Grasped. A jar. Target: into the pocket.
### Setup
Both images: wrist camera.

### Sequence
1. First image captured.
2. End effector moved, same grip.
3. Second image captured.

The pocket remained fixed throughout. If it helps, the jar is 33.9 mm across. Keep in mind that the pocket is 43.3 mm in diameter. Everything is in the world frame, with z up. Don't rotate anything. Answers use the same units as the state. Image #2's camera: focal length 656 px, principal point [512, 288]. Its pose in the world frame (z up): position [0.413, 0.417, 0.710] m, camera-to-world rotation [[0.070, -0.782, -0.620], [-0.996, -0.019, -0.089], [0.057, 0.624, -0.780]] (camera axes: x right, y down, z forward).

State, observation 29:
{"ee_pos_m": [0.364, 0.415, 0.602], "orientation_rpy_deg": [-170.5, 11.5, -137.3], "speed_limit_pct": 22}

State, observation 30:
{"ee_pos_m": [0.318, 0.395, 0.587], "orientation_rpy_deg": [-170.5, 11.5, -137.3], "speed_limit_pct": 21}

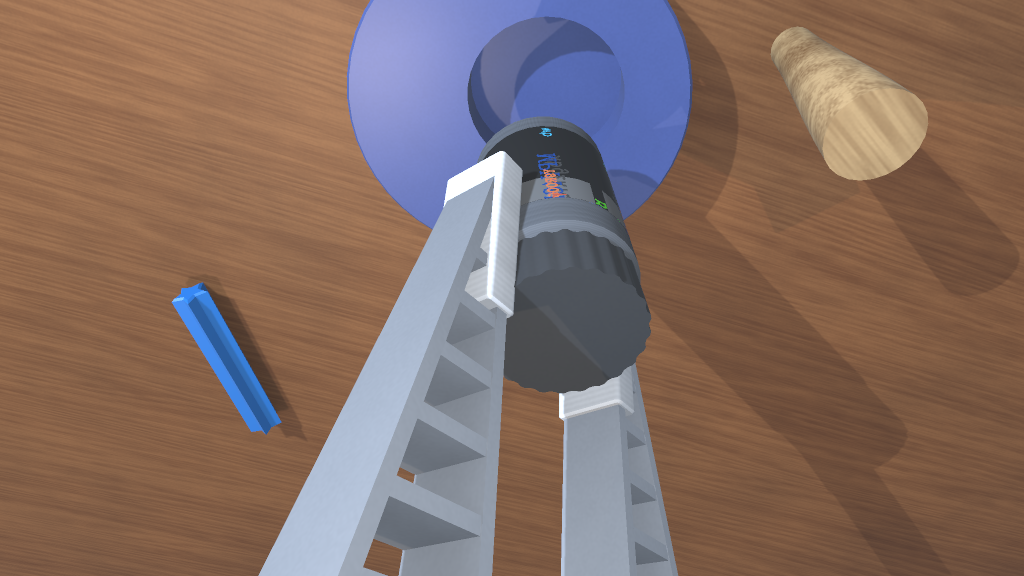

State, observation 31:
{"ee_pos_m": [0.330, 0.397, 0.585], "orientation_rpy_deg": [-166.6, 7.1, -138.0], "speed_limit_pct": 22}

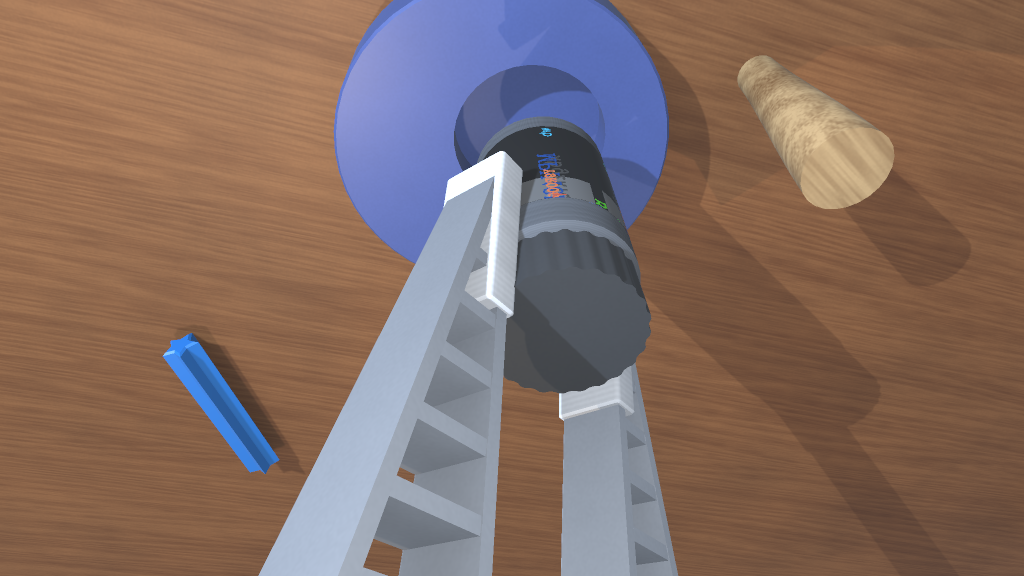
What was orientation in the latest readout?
[-166.6, 7.1, -138.0]
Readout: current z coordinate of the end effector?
0.585 m
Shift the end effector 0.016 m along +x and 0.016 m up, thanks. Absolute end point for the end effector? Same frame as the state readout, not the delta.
[0.346, 0.397, 0.601]
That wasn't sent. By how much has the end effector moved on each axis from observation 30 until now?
[0.012, 0.002, -0.002]
